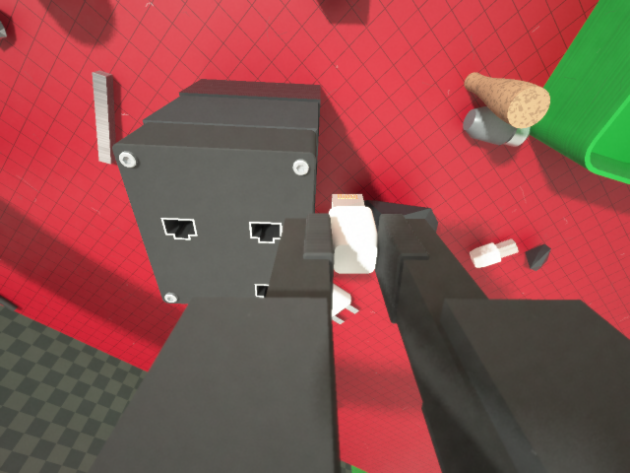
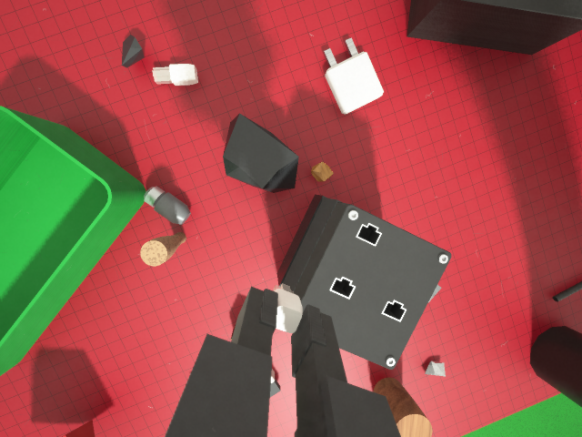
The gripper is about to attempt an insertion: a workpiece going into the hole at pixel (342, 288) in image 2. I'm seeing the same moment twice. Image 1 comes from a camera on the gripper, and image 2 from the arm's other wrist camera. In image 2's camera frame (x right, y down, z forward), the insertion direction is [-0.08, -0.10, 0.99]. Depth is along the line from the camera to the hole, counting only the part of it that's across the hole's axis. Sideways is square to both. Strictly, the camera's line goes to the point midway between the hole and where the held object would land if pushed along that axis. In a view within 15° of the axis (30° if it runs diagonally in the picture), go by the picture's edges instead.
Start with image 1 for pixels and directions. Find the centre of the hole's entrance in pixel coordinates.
x=265, y=230
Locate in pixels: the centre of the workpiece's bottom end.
x=346, y=201
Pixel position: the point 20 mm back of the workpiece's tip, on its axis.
x=350, y=229
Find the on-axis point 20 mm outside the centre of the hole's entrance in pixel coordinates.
x=258, y=260
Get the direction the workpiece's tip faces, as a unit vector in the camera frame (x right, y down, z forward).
[0.01, -0.58, 0.81]
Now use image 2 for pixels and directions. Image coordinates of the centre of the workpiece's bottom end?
x=282, y=292
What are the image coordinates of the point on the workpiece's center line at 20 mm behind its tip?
x=284, y=306
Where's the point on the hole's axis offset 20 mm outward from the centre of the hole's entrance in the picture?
x=352, y=300
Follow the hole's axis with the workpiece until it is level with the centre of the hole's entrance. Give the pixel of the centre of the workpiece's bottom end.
x=282, y=291
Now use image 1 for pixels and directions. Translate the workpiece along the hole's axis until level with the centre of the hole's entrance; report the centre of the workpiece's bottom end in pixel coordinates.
x=346, y=199
